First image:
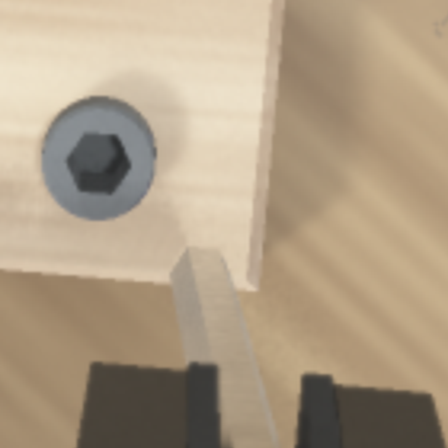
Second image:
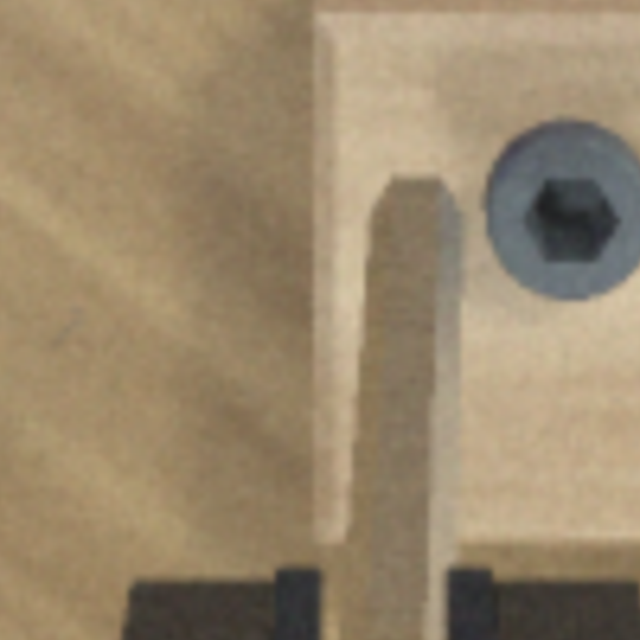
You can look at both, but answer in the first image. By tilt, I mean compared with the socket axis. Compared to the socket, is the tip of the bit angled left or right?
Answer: Left.
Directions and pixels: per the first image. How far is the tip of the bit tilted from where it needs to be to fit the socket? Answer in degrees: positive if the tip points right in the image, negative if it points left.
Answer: -2°
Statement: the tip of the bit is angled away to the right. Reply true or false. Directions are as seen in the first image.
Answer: false
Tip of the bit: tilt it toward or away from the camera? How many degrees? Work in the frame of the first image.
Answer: Toward, 5°
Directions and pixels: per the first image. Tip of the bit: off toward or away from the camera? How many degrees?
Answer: Away, 5°
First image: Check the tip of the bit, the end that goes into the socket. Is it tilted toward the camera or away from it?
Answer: Away from it
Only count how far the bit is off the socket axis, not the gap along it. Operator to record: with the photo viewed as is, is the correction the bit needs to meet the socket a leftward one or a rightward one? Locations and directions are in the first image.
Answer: Leftward
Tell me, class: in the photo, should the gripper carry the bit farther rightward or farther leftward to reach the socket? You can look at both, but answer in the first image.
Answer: It should carry it farther leftward.
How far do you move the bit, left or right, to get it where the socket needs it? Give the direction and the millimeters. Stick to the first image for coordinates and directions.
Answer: 9 mm left
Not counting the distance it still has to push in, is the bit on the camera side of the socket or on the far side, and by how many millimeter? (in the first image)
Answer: On the far side, 7 mm.
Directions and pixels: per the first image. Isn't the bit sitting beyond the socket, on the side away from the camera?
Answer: Yes
